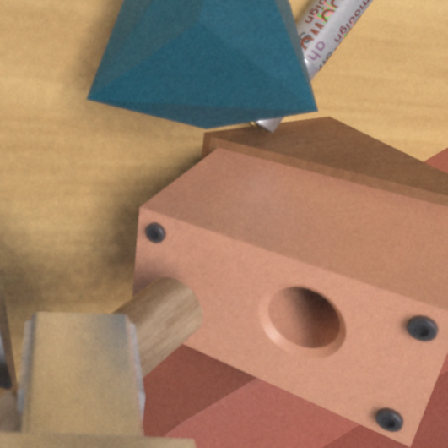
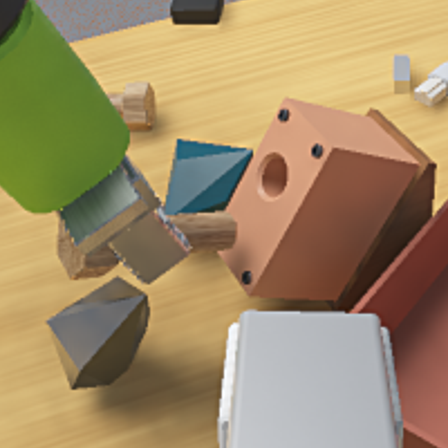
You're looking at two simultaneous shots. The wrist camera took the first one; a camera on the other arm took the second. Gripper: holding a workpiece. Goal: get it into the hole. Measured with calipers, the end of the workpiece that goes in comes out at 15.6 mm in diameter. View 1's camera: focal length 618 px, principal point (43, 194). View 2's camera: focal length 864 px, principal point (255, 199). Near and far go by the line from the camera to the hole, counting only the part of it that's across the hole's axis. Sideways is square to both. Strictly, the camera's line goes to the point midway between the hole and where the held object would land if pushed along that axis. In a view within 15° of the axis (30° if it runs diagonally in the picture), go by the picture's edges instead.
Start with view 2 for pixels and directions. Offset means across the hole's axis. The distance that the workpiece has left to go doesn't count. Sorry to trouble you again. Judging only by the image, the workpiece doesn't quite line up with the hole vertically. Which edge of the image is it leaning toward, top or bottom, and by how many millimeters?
Bottom, 23.6 mm
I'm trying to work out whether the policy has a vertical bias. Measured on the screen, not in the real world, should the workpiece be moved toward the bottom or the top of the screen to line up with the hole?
Top
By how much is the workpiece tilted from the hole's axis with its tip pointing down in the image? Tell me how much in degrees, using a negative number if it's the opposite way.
-9
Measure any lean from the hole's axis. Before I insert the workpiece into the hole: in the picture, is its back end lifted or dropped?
Dropped
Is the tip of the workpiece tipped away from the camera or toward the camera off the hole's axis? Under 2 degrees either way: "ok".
ok
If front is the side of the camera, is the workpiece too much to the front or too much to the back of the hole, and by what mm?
Too much to the back, 12.4 mm.
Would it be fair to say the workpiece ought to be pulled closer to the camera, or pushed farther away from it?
pulled
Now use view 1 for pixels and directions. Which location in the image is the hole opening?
(300, 321)
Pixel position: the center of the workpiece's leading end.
(180, 301)
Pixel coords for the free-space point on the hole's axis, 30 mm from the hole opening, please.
(252, 397)
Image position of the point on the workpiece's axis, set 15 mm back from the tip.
(143, 331)
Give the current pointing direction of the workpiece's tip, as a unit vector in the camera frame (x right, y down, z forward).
[0.72, -0.37, 0.59]
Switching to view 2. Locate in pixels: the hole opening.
(271, 177)
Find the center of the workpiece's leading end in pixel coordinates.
(229, 230)
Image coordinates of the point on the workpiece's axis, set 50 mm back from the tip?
(119, 239)
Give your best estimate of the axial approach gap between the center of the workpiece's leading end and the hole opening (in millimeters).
8.1 mm
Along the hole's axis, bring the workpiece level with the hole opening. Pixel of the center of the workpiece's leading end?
(245, 232)
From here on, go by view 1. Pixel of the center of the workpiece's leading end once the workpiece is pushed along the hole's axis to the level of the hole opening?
(195, 285)
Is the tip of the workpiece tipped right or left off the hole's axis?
Right
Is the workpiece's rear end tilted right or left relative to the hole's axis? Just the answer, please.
Left
